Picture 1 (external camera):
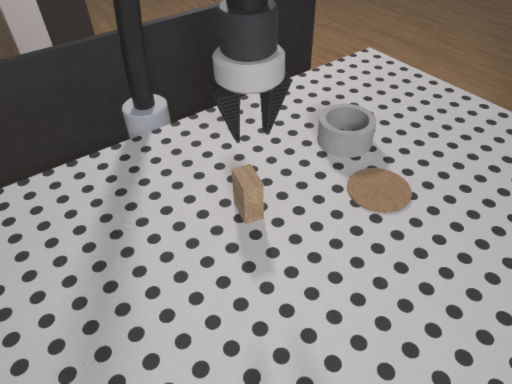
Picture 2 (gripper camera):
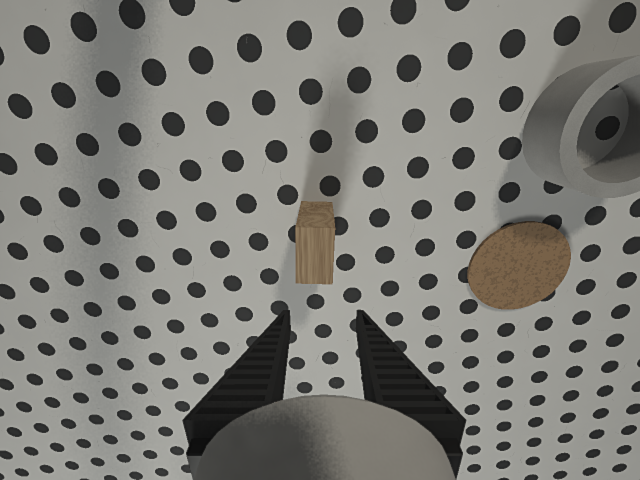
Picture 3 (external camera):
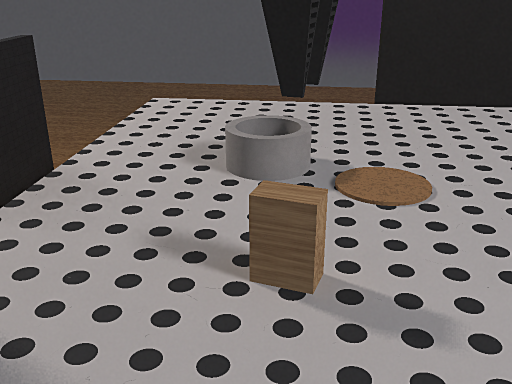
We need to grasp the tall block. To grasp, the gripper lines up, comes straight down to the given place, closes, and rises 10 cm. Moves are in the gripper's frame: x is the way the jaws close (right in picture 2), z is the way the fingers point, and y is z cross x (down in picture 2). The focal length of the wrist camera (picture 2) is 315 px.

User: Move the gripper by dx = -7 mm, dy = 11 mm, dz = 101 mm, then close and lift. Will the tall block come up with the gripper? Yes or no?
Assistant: Yes

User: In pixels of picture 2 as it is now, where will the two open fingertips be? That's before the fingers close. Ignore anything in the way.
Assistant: (293, 258) and (336, 258)

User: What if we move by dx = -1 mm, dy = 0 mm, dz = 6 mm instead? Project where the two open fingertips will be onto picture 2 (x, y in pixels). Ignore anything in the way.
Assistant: (290, 313) and (353, 313)

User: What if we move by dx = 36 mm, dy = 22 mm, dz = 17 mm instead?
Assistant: (348, 331) and (406, 331)

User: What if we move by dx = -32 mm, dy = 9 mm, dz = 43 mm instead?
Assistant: (251, 292) and (304, 292)

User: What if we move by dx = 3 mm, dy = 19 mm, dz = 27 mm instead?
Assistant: (299, 317) and (355, 317)
